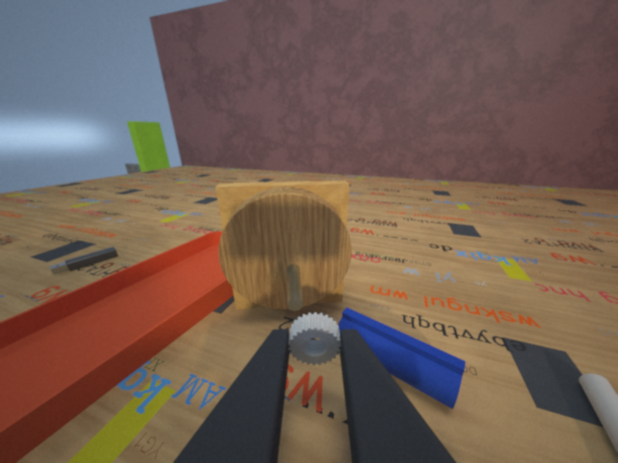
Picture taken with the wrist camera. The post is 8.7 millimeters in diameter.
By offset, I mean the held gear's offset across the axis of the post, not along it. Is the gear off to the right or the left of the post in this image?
The right
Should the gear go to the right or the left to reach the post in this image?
The left
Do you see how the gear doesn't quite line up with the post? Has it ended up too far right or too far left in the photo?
It's ended up too far right.
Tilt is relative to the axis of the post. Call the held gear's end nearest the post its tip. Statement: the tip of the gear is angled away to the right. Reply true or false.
true
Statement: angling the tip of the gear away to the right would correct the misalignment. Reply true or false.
false
